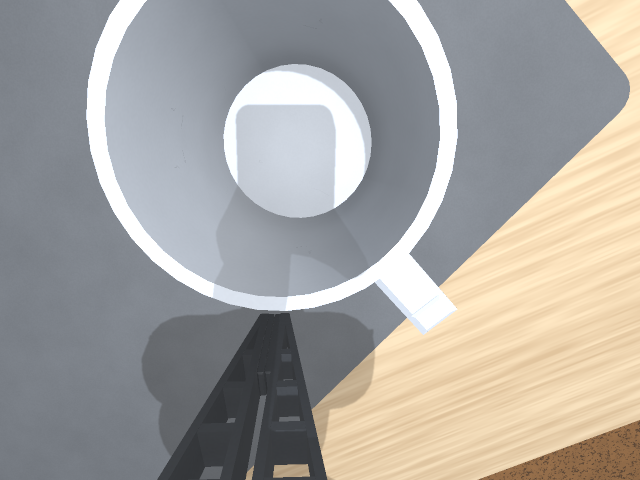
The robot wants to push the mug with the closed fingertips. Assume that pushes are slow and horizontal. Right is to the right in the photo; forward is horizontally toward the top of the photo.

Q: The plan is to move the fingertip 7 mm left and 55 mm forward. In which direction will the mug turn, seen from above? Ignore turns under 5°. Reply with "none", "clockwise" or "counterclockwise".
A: clockwise

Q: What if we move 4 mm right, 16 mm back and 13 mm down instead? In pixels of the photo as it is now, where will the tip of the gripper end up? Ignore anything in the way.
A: (289, 341)

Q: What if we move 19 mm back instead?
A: (277, 365)

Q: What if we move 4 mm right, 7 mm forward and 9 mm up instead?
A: (283, 319)

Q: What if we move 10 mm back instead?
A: (276, 346)

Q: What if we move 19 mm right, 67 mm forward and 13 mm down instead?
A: (324, 147)

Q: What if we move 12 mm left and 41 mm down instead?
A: (261, 282)
